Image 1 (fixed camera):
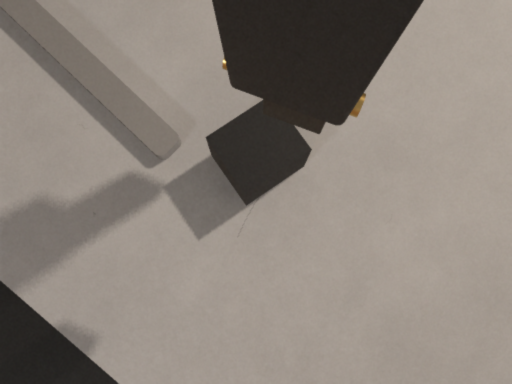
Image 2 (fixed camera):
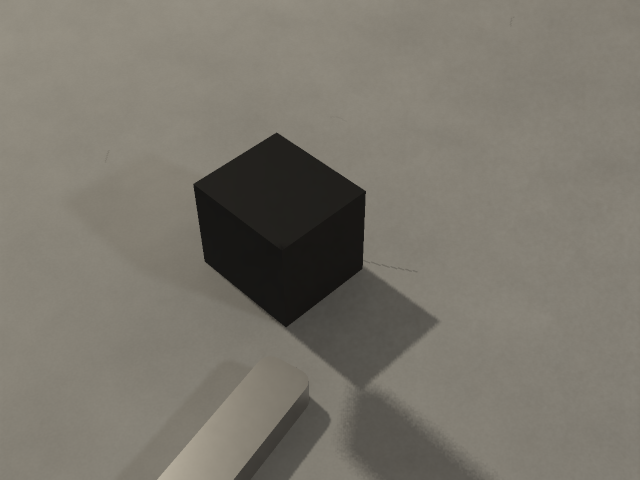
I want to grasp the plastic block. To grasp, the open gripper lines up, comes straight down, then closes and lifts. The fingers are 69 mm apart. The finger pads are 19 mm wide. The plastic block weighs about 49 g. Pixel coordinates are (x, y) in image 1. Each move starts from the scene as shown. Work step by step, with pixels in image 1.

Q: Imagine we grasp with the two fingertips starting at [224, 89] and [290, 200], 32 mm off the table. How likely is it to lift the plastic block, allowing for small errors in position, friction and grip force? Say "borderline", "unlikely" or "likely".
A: Way in: clear.
The fingers overlap it by 4 mm from their tips.
Width at the pads: 37 mm
Once gripped, the pads press on it head-on.
Weight: about 49 g
Center of mass: [258, 152], 0 mm horizontally from the middle of where it's gripped
The pads can hold that.
Answer: likely

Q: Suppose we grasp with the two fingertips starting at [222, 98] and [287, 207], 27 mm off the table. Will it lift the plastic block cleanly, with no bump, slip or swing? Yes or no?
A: Way in: clear.
The fingers overlap it by 10 mm from their tips.
Width at the pads: 37 mm
Once gripped, the pads press on it about 5° from head-on.
Weight: about 49 g
Center of mass: [258, 152], 3 mm horizontally from the middle of where it's gripped
The pads can hold that.
Answer: Yes
